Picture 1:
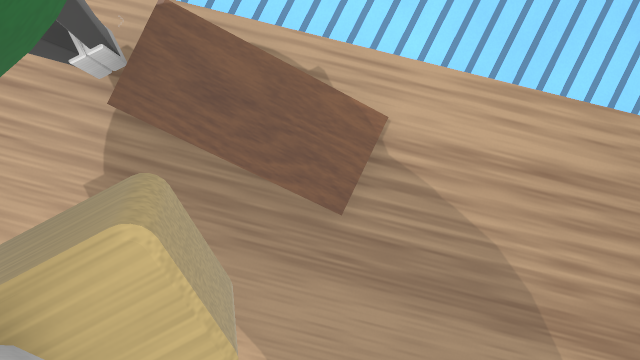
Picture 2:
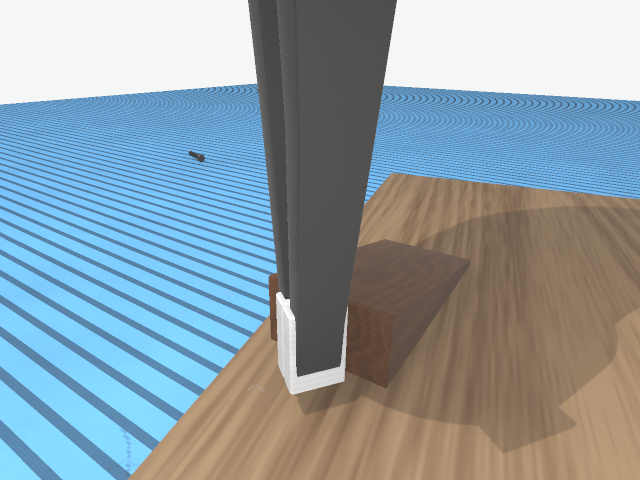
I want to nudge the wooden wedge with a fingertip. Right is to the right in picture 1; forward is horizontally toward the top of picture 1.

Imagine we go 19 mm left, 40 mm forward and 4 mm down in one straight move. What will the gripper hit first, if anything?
Nothing
